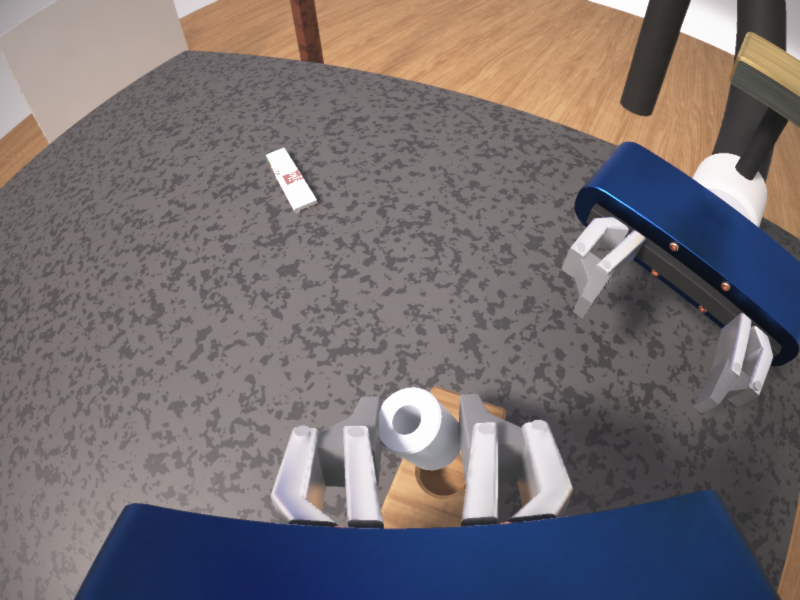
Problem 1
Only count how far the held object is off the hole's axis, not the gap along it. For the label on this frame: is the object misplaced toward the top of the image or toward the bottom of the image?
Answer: Top
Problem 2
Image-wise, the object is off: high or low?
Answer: High
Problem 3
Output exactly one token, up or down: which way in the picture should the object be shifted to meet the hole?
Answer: down
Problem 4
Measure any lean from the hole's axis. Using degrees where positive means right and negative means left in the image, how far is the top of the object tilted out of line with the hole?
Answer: -21°
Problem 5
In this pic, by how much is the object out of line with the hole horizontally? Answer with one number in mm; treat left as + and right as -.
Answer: +5 mm
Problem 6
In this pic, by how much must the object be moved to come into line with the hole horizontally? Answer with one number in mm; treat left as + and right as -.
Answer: -5 mm
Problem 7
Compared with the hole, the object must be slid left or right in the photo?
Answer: Right
